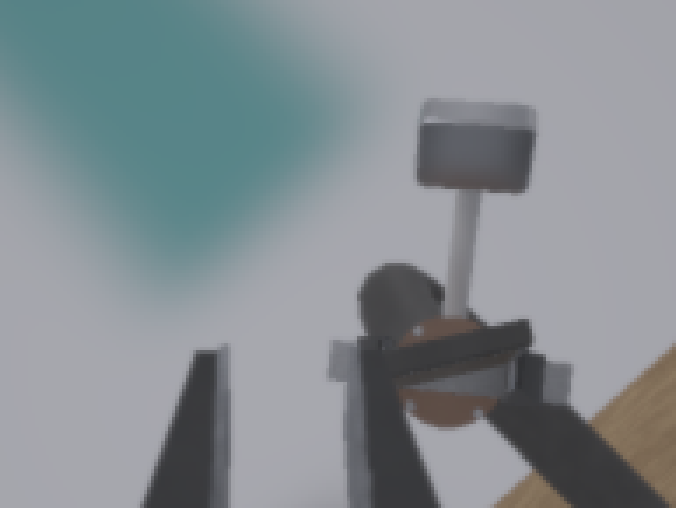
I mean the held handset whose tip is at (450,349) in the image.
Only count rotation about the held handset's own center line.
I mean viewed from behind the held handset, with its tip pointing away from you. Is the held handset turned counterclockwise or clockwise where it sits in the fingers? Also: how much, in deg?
19° clockwise
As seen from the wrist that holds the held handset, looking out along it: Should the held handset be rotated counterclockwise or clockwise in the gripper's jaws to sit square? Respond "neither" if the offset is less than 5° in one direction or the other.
Counterclockwise
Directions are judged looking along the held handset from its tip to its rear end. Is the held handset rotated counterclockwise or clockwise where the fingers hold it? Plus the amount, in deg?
19° counterclockwise
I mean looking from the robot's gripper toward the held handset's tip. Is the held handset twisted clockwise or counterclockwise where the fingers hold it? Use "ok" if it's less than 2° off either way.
Clockwise
